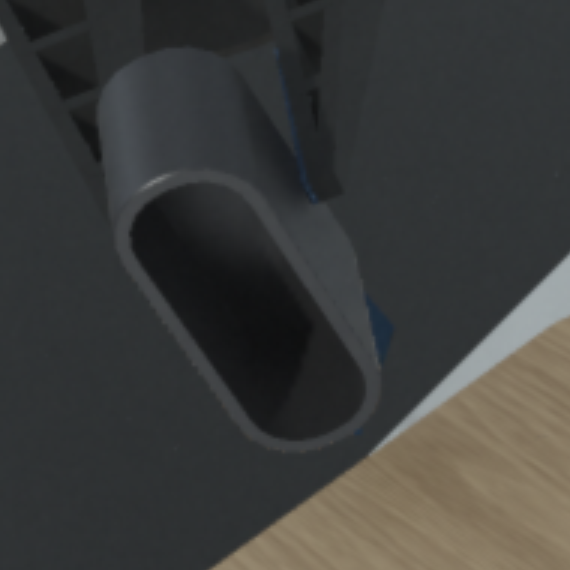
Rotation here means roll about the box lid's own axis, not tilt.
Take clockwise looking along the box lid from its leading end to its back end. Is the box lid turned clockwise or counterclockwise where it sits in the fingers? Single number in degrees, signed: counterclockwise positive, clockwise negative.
5
